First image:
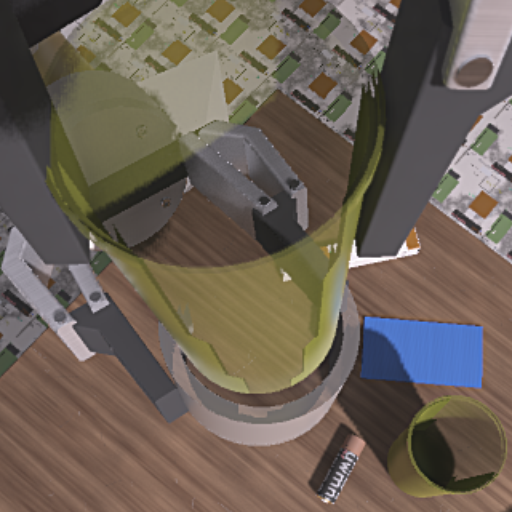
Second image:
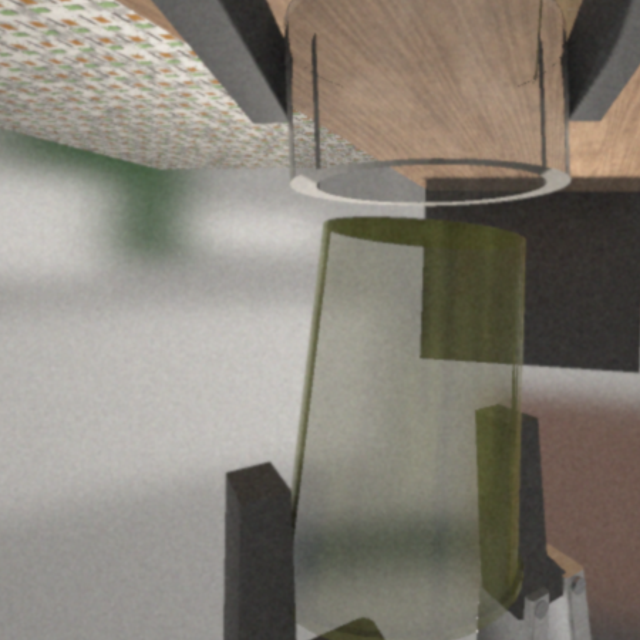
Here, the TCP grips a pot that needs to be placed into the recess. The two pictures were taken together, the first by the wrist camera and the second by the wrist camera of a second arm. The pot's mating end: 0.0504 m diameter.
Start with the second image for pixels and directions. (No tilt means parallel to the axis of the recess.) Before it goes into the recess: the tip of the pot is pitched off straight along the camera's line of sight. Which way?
Away from the lens
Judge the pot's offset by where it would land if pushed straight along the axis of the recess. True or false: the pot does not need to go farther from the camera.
True
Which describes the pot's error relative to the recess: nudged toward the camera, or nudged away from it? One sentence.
It's nudged away from the camera.
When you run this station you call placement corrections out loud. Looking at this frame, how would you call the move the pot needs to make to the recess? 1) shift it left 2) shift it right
2
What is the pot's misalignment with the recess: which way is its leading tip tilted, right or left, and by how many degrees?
Right, 6 degrees
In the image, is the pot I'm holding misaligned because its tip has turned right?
Yes
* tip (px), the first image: [257, 317]
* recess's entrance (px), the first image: [260, 326]
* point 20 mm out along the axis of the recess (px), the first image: [262, 298]
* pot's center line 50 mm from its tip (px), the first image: [235, 222]
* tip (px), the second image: [426, 234]
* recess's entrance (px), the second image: [434, 188]
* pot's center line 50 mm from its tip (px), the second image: [412, 433]
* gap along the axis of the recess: 11.5 mm
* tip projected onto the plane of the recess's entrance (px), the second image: [424, 189]
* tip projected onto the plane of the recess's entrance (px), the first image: [256, 331]
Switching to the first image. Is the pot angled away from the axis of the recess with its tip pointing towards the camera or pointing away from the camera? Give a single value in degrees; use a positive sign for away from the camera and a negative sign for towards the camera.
1
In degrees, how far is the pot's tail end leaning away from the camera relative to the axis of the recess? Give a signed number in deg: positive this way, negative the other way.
-1
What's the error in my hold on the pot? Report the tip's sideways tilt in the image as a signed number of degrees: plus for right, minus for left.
7°
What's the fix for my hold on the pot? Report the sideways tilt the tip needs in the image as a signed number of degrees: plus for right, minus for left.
-7°
